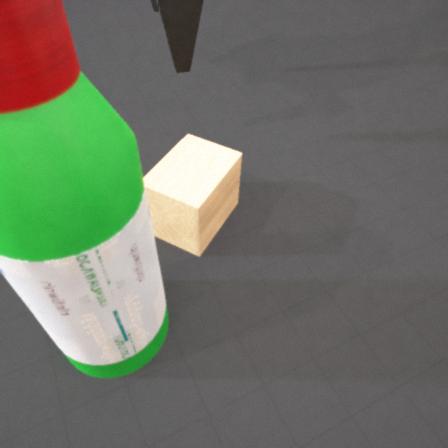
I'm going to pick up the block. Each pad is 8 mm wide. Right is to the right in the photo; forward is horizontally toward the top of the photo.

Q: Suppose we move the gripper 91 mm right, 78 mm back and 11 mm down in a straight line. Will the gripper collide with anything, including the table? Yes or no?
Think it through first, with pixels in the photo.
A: Path of the gripper's tip: (169, 37) to (324, 123)
Height above the table: 51 mm to 40 mm
Nothing is in the way.
Answer: No
